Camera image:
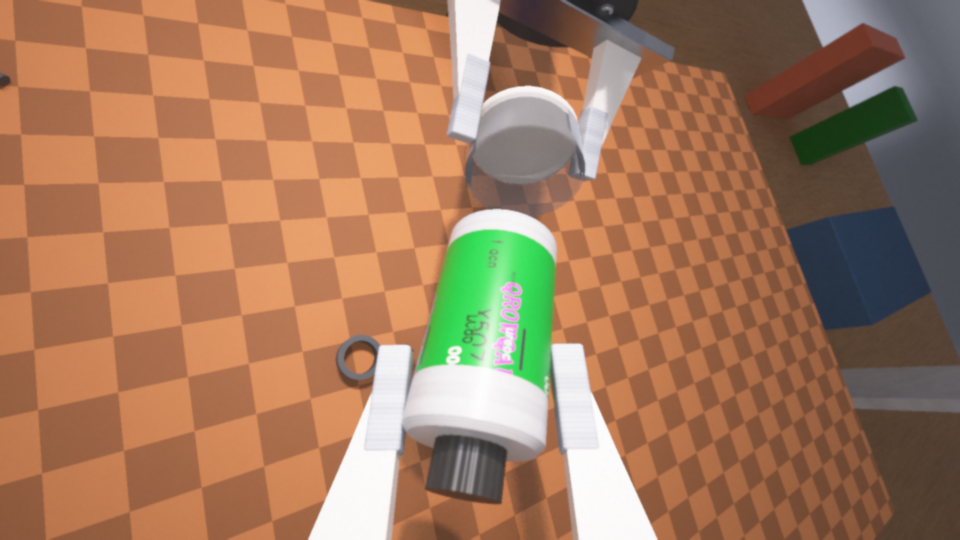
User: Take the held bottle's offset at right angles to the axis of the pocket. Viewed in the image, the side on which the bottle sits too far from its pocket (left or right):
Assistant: Left

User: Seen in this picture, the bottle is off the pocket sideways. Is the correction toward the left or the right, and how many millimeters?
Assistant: Toward the right, 8.2 mm

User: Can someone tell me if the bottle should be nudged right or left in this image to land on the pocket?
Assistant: It should be nudged right.

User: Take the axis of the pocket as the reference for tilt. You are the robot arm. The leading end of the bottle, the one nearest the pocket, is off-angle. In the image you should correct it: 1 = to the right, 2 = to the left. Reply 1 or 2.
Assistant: 2

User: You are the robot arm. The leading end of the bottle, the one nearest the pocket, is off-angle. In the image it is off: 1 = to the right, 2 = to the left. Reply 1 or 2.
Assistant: 1

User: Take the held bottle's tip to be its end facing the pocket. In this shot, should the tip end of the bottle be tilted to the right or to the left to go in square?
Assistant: It should be tilted to the left.

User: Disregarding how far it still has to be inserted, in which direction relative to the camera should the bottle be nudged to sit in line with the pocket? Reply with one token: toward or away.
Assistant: toward

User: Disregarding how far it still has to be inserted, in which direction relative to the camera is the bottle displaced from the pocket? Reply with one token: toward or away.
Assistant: away

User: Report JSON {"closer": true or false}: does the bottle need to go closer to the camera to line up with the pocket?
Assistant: {"closer": true}
